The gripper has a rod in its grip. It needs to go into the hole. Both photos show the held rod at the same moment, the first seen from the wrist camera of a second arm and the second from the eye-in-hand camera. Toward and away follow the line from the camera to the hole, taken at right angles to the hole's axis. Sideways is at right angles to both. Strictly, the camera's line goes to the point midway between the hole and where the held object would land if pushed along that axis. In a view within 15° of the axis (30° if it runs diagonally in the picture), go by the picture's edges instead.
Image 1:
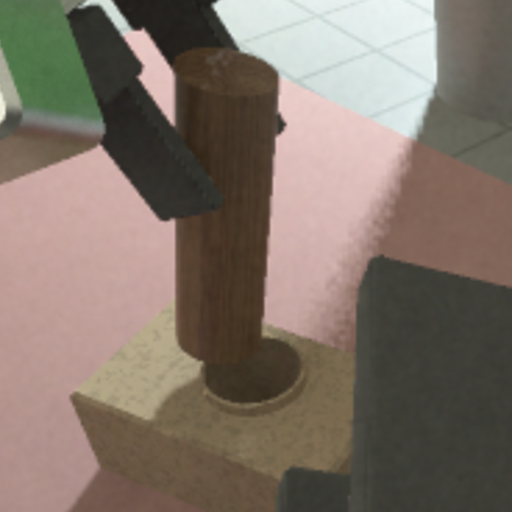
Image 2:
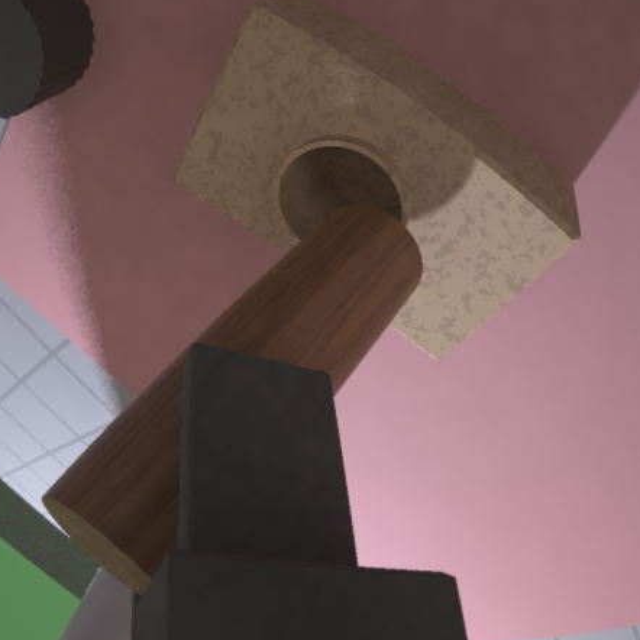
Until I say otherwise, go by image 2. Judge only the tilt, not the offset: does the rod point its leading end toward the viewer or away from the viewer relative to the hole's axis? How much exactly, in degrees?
Toward, 7 degrees
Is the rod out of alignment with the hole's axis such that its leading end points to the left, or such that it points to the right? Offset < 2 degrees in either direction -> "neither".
Right
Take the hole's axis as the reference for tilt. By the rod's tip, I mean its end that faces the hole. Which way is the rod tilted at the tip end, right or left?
Right
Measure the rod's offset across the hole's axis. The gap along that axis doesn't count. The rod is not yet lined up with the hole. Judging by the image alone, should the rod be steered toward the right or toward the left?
Toward the left
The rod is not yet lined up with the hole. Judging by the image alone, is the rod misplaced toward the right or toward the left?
Toward the right
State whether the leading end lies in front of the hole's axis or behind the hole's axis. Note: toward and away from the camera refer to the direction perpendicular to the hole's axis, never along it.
Behind
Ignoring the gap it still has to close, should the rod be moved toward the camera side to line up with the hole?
Yes
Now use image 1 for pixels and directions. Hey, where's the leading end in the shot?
(219, 337)
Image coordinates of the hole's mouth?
(253, 369)
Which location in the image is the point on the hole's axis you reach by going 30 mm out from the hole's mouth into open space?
(235, 292)
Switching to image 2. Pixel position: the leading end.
(370, 255)
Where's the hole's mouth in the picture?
(338, 205)
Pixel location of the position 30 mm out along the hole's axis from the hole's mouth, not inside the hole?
(291, 271)
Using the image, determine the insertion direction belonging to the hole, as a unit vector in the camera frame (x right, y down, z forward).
[0.37, -0.73, 0.58]
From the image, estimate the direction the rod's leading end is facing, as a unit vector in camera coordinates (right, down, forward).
[0.54, -0.69, 0.48]
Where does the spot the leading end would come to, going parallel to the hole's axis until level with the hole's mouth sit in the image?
(377, 241)
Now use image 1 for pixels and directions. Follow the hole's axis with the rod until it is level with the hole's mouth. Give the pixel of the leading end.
(223, 353)
